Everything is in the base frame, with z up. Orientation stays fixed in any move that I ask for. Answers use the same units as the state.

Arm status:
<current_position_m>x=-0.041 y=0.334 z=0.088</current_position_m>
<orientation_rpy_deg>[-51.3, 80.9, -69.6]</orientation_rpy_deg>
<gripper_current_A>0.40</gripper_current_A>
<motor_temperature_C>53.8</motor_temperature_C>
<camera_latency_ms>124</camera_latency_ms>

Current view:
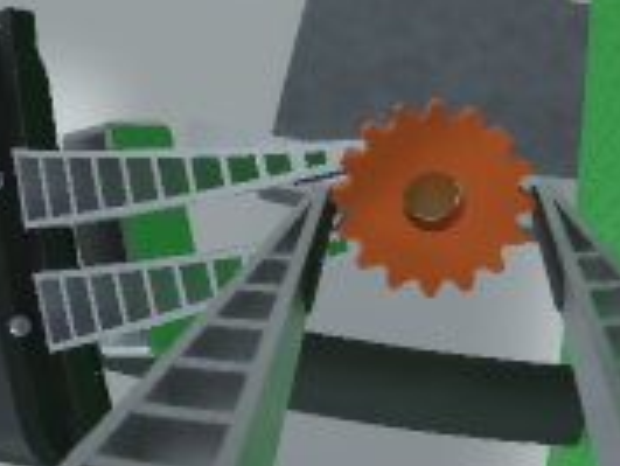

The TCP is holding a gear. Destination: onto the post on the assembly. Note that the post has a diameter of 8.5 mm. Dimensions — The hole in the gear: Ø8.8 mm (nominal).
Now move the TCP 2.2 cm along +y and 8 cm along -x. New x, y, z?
x=-0.121 y=0.356 z=0.088
